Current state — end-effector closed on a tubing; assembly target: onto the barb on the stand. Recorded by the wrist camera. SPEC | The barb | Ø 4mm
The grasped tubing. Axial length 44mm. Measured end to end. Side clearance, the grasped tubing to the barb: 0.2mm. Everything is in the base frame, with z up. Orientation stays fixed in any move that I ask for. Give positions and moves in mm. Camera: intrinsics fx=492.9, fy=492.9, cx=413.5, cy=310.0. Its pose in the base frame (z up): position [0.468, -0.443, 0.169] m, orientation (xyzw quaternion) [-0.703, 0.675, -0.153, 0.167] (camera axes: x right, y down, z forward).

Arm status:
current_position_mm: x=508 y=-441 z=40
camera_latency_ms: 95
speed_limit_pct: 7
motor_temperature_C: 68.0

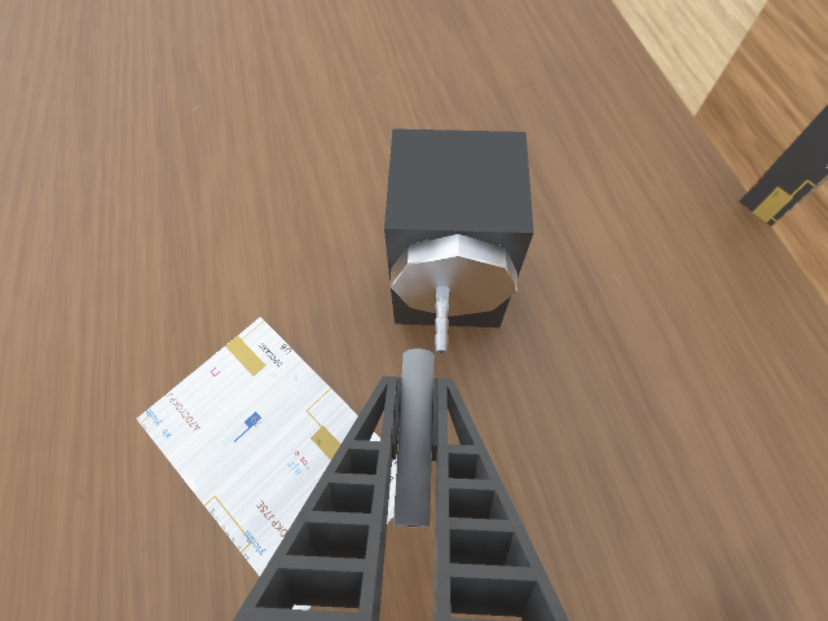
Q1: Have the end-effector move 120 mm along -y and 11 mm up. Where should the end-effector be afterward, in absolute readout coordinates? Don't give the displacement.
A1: x=508 y=-561 z=51
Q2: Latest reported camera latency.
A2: 95 ms
